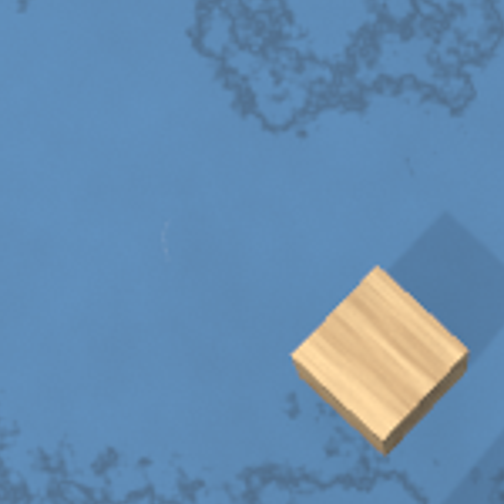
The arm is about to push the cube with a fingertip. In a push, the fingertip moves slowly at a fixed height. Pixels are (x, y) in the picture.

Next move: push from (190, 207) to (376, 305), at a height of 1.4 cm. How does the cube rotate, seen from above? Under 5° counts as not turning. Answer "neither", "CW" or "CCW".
CW
